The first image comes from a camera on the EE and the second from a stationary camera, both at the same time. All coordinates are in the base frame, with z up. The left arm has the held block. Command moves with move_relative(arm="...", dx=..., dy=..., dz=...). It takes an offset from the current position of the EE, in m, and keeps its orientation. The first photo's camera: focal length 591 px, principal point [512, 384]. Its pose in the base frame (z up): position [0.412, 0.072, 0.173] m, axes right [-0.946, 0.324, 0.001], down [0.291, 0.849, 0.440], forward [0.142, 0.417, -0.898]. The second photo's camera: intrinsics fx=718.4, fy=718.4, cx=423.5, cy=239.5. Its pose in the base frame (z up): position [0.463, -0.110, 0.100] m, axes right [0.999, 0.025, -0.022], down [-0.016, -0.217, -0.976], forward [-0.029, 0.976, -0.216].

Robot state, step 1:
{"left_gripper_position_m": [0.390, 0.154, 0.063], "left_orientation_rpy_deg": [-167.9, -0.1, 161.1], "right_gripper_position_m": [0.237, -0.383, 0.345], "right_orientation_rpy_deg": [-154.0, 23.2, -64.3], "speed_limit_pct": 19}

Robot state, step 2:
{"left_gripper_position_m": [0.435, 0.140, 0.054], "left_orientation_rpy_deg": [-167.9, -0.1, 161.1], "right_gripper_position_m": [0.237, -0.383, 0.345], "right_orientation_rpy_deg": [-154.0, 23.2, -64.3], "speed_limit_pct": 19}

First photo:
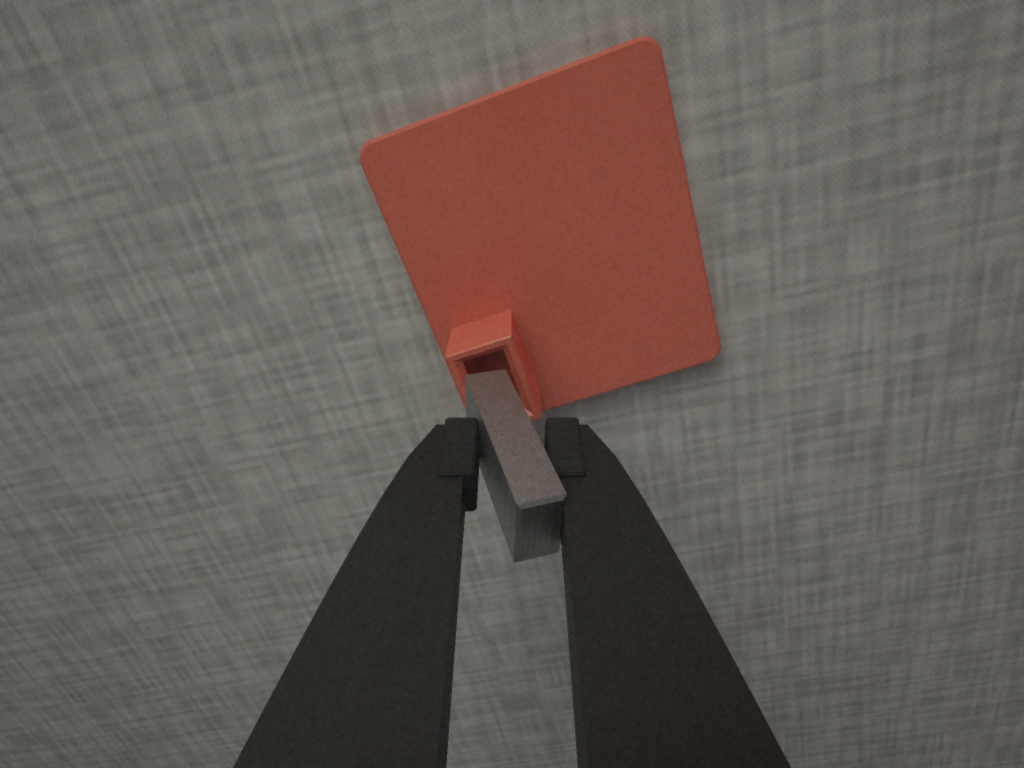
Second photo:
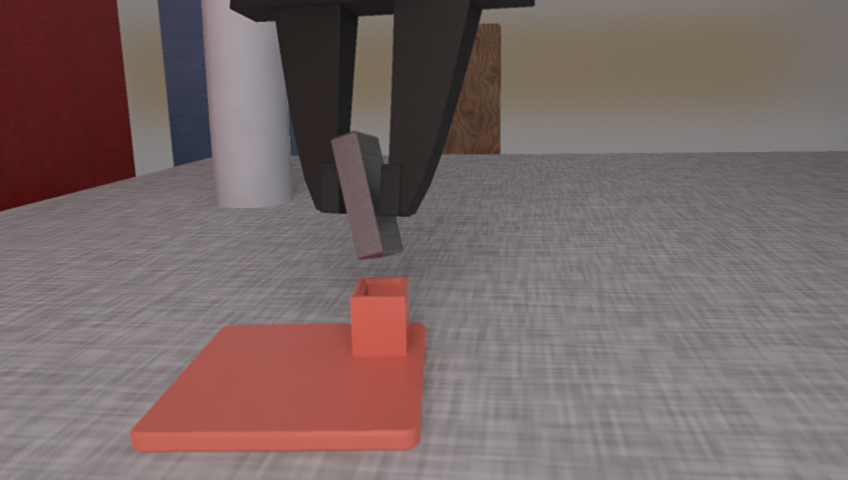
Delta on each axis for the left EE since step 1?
[0.045, -0.014, -0.009]
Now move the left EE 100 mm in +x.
move_relative(arm="left", dx=0.100, dy=0.000, dz=0.000)
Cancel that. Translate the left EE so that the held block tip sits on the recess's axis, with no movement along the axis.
move_relative(arm="left", dx=-0.001, dy=0.004, dz=0.000)
